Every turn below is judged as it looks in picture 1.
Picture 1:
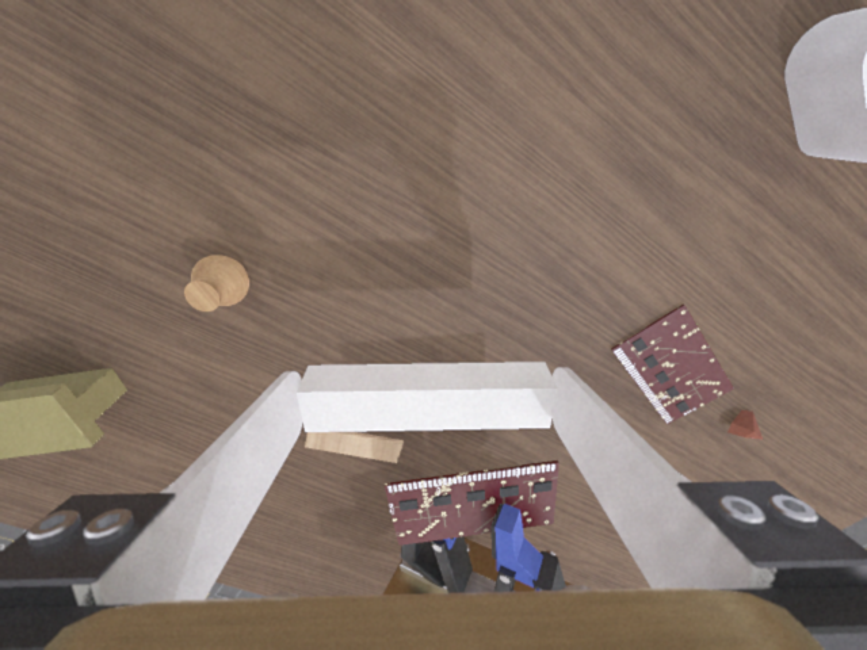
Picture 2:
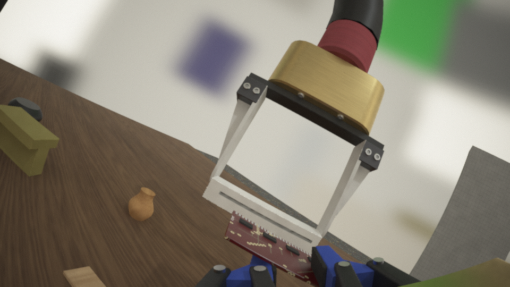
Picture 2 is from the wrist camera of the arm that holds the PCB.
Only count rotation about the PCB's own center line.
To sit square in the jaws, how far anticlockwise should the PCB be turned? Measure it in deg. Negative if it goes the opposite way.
-32
